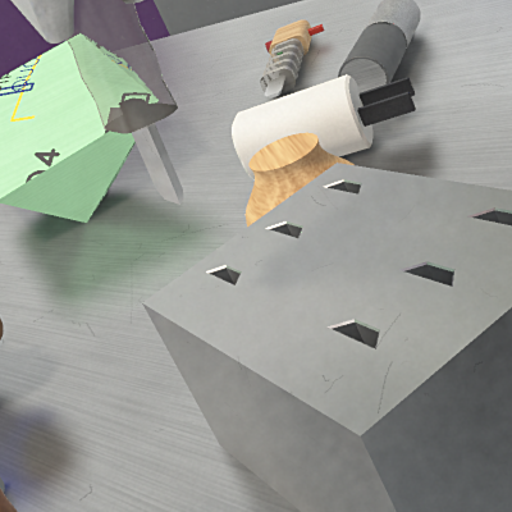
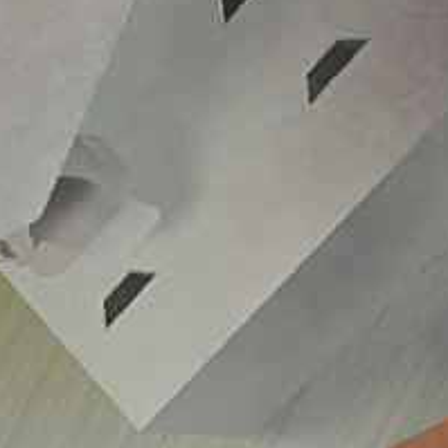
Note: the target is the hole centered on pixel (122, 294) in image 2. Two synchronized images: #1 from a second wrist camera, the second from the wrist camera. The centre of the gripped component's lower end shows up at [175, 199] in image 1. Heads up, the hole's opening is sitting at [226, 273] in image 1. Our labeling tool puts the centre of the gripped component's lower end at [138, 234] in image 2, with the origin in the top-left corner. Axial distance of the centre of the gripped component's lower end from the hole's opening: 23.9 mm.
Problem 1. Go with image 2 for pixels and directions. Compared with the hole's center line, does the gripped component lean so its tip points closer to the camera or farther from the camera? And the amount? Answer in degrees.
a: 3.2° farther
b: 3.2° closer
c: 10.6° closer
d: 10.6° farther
b
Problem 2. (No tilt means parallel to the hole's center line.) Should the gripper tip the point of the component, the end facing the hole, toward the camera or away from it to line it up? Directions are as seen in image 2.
Away from it
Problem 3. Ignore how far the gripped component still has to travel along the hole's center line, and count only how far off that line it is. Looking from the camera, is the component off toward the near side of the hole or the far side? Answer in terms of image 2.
Near side
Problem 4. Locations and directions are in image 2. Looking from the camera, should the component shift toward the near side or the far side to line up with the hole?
Far side
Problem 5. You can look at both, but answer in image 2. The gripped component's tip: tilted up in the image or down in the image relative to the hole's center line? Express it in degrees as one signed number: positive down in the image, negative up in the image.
1.8
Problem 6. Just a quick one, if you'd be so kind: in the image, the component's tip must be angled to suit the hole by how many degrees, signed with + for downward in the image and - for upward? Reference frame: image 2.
-1.8°
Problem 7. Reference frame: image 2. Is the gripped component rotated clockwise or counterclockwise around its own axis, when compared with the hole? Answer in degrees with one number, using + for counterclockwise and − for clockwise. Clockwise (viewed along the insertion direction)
-1.3
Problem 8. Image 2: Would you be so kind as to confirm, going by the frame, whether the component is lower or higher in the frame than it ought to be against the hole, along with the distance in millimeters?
Higher, 7.4 mm
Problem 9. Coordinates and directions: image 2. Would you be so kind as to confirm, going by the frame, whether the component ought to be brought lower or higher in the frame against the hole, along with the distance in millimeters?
Lower, 7.4 mm
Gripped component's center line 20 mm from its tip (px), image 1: [129, 93]
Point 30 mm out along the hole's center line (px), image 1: [160, 141]
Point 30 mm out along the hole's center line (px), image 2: [2, 266]
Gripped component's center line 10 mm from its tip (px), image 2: [92, 216]
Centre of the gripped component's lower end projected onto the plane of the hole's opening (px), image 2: [222, 260]
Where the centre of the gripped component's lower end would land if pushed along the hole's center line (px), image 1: [232, 312]
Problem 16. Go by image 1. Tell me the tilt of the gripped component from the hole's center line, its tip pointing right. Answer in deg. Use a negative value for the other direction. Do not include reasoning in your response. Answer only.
-3.4
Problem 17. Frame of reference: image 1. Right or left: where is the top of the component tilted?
right
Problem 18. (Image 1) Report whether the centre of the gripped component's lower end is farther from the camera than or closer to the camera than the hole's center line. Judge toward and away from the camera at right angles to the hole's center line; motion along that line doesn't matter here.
Closer
